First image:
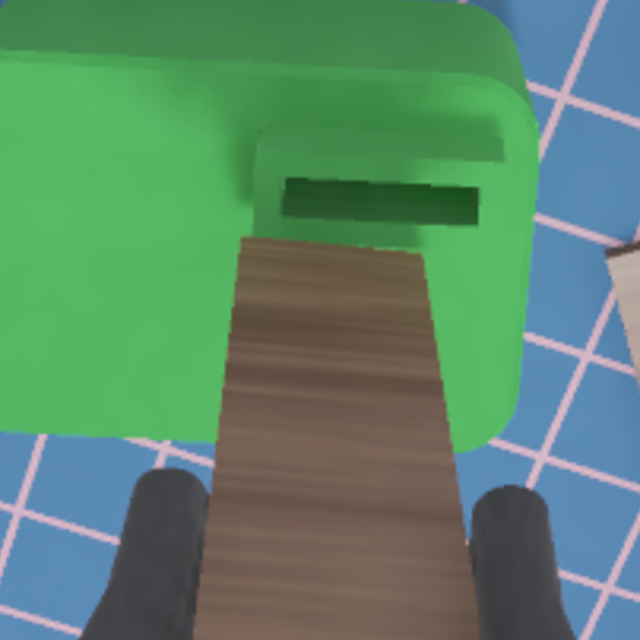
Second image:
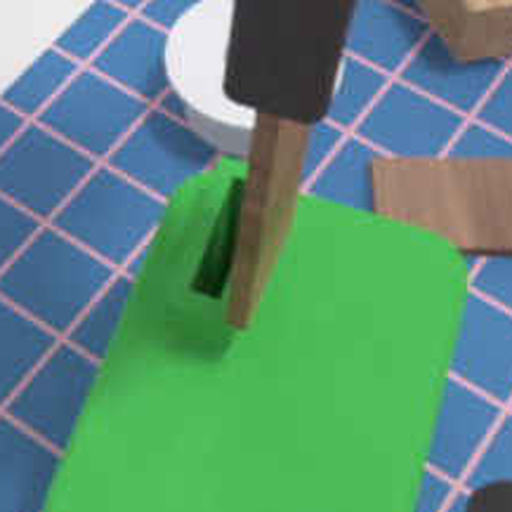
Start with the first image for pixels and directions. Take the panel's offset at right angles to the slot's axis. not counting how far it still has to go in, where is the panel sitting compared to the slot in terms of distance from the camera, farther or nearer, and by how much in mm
farther, 8 mm
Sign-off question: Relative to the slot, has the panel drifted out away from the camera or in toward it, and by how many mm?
Out away from the camera, 8 mm
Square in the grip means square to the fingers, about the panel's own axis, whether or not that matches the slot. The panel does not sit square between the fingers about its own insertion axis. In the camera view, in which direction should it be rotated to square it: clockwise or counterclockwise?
Counterclockwise
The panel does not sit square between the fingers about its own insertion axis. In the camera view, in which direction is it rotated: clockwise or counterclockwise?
Clockwise
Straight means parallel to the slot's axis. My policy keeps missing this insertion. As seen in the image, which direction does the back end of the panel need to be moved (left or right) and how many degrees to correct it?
Left, 2.3 degrees
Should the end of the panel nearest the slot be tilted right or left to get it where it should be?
right
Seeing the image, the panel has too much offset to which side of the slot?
The left
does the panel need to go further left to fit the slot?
no
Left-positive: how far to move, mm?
-6 mm
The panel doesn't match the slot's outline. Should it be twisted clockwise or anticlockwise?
anticlockwise
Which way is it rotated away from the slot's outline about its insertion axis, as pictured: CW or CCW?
CW
